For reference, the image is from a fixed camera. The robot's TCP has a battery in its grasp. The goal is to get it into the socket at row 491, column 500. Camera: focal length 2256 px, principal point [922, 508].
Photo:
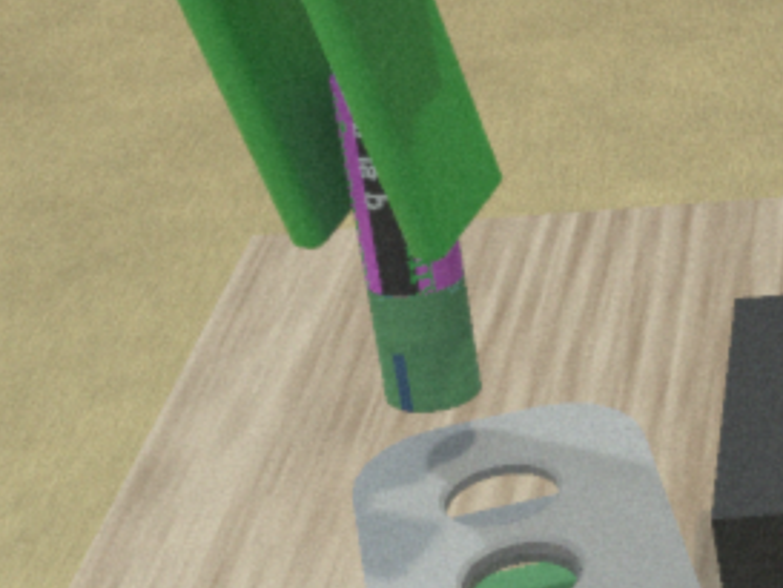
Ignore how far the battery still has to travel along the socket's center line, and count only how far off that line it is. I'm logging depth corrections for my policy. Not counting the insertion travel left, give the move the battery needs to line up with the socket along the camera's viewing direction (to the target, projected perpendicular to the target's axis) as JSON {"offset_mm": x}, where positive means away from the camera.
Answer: {"offset_mm": -16.6}

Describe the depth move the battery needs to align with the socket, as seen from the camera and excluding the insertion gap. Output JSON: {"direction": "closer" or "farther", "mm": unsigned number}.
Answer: {"direction": "closer", "mm": 16.6}

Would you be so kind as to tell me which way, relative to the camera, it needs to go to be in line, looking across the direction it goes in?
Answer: Toward the camera

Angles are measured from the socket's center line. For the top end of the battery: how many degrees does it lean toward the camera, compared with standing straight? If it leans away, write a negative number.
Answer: -6°

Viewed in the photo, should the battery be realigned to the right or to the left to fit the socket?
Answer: Right

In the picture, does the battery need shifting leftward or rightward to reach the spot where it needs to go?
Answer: It needs shifting rightward.

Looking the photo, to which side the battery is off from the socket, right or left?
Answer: Left

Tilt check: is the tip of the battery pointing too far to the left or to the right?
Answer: left
